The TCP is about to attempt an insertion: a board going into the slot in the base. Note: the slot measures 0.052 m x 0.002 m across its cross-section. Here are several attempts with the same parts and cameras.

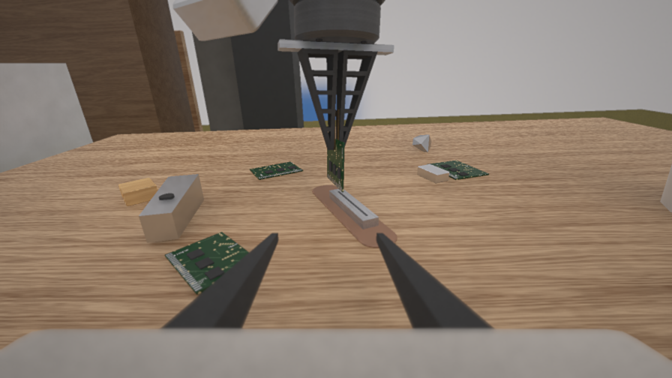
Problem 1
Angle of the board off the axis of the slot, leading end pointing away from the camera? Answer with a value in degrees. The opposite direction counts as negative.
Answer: -6
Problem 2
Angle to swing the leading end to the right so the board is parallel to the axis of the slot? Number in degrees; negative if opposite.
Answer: +2
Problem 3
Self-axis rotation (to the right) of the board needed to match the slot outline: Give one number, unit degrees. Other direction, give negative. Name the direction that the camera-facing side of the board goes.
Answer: +8
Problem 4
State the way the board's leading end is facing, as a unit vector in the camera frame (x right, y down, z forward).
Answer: [0.00, 0.96, 0.29]

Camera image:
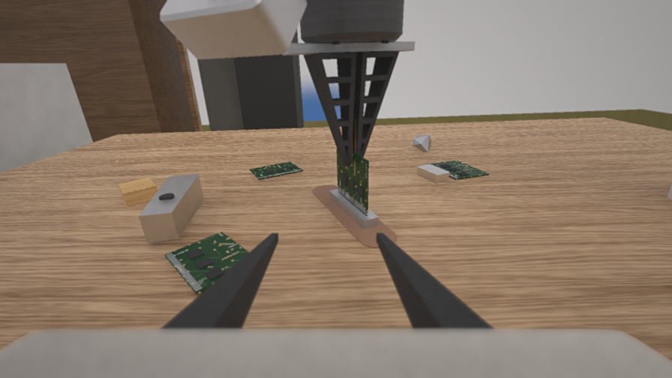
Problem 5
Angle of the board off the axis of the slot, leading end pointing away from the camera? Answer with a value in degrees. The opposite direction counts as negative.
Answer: 0
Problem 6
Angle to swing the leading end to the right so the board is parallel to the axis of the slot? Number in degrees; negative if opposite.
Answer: 0
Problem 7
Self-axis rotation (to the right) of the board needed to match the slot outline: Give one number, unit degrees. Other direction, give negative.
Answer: 0
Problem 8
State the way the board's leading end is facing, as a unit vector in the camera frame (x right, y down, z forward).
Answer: [0.04, 0.92, 0.39]

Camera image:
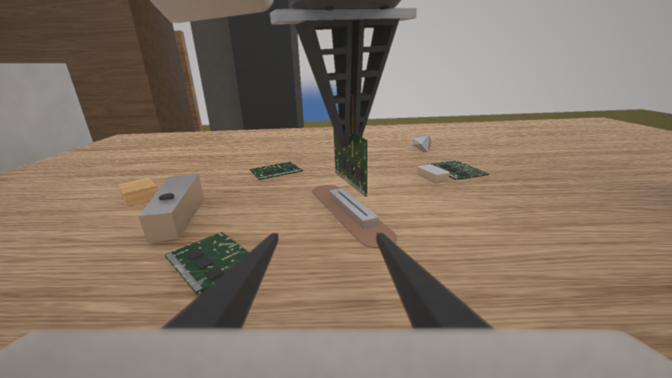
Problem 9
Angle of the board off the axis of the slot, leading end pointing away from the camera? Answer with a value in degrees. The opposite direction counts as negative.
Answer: +2
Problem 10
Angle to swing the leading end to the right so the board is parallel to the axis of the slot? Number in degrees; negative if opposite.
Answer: -1
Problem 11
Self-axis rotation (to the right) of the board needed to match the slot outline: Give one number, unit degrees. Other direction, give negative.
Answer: 0
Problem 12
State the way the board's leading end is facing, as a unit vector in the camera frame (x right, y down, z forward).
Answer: [0.05, 0.90, 0.42]
